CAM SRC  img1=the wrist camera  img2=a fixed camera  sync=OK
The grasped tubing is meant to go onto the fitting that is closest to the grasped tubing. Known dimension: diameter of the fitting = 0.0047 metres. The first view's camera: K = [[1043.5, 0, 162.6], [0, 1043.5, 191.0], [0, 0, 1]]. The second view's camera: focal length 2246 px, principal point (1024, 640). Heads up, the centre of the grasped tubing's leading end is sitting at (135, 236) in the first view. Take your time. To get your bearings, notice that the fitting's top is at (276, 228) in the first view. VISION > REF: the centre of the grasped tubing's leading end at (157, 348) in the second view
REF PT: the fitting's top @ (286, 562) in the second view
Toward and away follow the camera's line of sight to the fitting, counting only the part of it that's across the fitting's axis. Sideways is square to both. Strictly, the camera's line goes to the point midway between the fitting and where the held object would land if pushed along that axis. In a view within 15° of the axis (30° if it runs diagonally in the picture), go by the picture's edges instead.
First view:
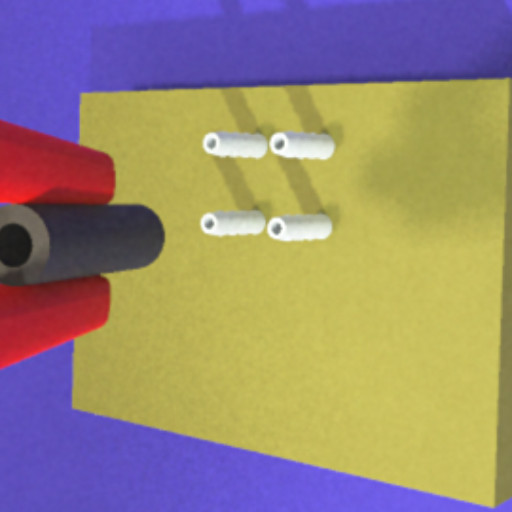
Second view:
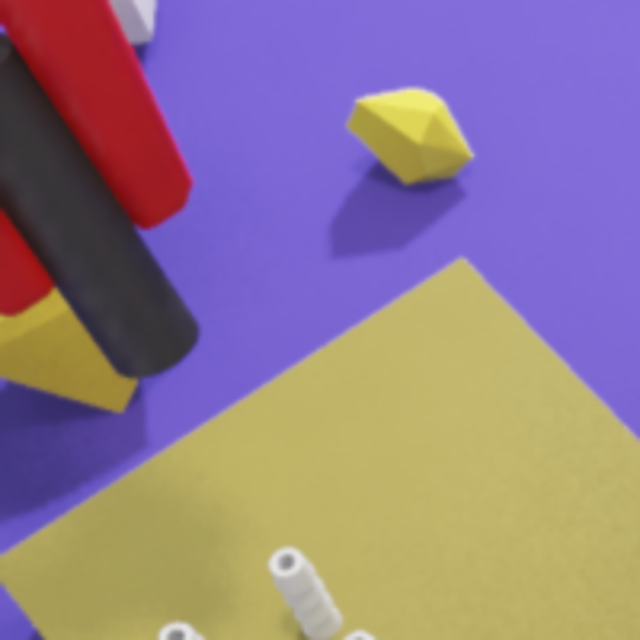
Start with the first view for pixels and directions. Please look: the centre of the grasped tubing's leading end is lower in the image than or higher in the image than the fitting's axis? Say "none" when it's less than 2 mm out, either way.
none
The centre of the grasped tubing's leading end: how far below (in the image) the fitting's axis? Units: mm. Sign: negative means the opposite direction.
0.2
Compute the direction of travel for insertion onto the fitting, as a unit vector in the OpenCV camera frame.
[0.64, 0.00, 0.77]
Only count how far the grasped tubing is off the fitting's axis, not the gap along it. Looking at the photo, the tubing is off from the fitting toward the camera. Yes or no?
Yes
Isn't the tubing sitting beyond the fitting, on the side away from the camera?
No
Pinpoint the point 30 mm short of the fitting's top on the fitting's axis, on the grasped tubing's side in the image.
(168, 233)
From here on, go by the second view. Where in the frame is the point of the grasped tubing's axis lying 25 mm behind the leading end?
(21, 150)
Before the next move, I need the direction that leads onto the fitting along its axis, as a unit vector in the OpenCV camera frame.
[0.00, 0.47, 0.88]
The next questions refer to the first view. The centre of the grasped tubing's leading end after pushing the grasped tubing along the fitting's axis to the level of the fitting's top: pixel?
(287, 229)
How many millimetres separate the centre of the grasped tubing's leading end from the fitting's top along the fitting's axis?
40.1 mm
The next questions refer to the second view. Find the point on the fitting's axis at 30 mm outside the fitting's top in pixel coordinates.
(202, 417)
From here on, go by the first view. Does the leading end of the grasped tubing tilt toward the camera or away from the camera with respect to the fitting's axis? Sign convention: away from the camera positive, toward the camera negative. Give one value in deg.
17.5
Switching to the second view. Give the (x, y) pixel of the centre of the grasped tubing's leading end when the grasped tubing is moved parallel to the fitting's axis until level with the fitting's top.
(276, 550)
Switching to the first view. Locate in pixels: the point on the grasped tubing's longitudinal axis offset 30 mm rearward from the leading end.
(33, 243)
